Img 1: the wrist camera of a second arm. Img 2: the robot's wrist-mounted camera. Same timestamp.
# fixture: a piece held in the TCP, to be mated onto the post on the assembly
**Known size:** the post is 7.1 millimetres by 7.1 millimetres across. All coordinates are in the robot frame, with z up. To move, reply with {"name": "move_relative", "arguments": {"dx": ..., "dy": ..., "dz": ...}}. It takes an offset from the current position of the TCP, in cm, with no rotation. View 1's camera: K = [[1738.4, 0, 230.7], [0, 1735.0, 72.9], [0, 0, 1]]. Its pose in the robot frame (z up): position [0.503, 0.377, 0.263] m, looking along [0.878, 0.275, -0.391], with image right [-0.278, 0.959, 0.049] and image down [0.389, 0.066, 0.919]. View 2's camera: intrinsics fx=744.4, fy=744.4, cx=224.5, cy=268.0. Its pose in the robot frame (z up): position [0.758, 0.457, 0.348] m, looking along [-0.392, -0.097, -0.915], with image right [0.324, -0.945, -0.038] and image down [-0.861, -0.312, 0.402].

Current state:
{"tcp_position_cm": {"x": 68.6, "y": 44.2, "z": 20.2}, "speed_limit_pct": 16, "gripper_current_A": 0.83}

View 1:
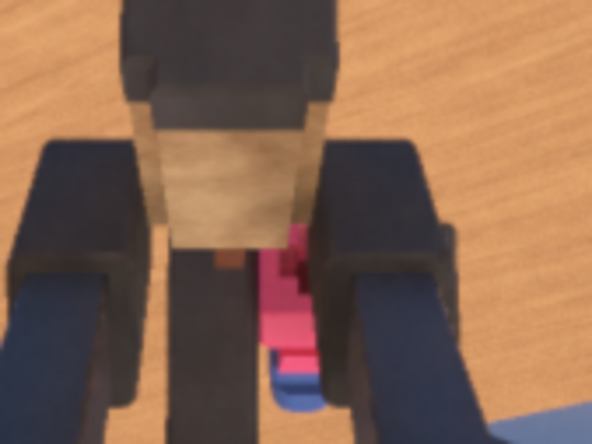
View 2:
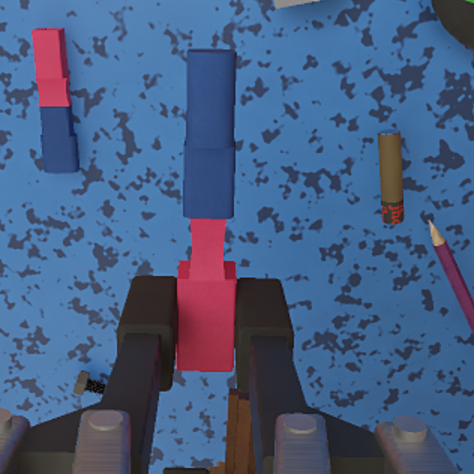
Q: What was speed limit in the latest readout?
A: 16%

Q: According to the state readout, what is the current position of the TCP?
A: {"x": 68.6, "y": 44.2, "z": 20.2}

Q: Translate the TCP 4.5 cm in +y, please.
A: {"name": "move_relative", "arguments": {"dx": 0.0, "dy": 4.5, "dz": 0.0}}

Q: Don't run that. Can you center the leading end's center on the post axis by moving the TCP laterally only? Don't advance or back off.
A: {"name": "move_relative", "arguments": {"dx": 0.2, "dy": -0.9, "dz": -0.1}}
